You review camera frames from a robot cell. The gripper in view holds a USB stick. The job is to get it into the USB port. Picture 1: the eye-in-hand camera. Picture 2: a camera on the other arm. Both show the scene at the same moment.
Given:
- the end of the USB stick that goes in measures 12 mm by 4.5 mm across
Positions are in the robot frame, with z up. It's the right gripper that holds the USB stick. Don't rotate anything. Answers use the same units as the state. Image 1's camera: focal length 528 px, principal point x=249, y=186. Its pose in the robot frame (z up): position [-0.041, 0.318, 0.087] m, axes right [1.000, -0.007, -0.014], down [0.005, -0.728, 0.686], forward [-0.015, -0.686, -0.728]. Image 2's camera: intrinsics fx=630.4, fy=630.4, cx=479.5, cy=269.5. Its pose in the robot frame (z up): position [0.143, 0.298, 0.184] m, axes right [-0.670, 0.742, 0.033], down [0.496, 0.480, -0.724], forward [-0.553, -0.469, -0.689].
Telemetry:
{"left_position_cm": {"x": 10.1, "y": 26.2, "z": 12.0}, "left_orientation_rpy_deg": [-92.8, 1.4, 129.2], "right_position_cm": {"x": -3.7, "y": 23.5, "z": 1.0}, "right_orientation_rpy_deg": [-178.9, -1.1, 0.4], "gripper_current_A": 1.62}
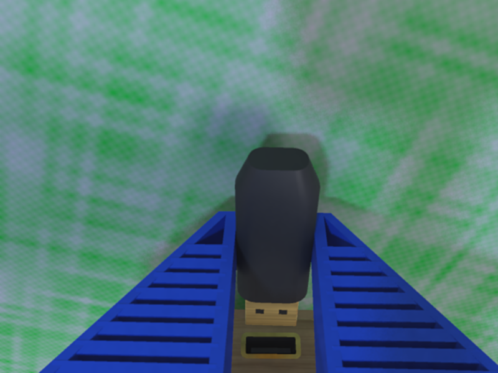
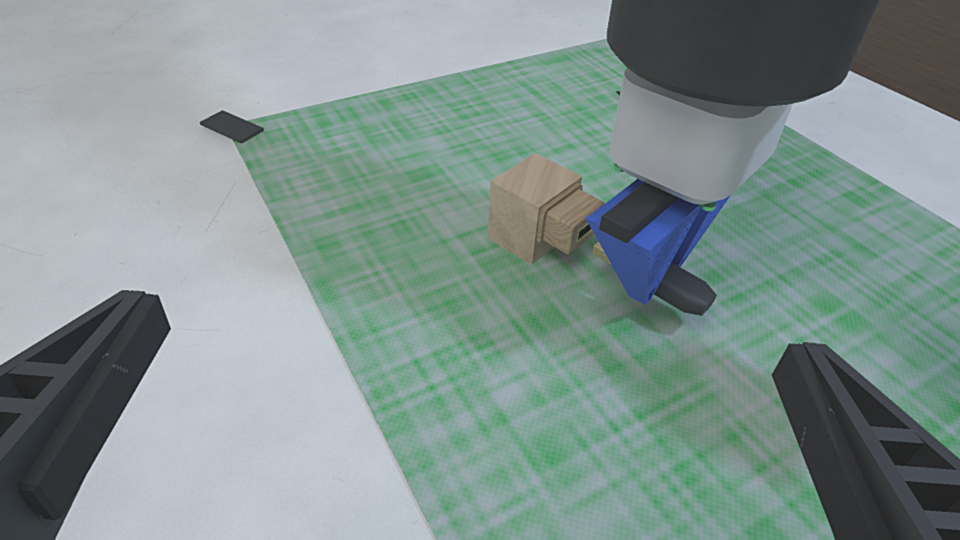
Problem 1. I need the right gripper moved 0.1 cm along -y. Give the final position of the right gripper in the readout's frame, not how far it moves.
{"x": -3.7, "y": 23.4, "z": 1.0}
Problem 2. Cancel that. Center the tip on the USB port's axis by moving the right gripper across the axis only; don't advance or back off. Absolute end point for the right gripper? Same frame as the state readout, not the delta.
{"x": -3.7, "y": 23.5, "z": 1.3}
